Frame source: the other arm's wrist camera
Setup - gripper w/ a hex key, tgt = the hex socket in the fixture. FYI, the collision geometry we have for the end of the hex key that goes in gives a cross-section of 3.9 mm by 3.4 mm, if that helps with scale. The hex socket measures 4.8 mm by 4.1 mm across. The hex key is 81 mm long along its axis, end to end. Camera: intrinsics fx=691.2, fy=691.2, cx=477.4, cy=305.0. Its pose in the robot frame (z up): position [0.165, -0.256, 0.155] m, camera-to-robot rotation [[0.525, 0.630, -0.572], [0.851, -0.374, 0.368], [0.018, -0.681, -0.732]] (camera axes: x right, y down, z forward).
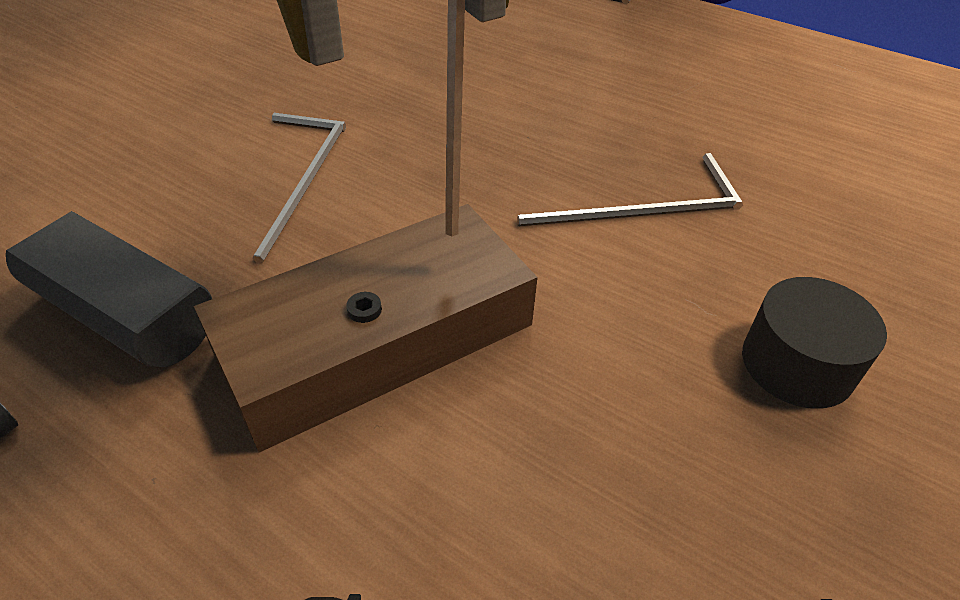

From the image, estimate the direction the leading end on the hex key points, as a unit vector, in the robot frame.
[0.00, -0.03, -1.00]
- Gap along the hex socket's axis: 11.8 mm
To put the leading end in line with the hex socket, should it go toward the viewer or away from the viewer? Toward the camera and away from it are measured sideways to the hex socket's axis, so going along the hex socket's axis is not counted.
Toward
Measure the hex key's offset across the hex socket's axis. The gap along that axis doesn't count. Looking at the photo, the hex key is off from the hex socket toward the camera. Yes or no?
No
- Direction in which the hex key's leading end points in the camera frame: [-0.04, 0.69, 0.72]
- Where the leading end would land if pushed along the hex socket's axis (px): [452, 264]
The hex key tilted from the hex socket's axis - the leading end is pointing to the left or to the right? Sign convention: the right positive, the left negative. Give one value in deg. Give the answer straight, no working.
-2
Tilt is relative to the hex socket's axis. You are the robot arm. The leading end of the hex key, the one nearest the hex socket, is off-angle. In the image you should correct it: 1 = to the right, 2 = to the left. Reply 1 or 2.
1
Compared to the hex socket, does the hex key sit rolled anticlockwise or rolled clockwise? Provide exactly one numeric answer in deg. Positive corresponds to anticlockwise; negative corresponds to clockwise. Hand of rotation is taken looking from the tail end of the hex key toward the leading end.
0
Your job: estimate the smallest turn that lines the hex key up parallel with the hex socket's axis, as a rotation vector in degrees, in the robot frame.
[2, 0, 0]
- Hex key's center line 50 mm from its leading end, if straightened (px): [449, 52]
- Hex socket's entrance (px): [363, 303]
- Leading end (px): [451, 232]
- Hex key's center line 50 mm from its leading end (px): [455, 50]
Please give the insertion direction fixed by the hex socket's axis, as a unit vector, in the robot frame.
[0.00, 0.00, -1.00]
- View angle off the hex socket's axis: 44°
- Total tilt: 2°
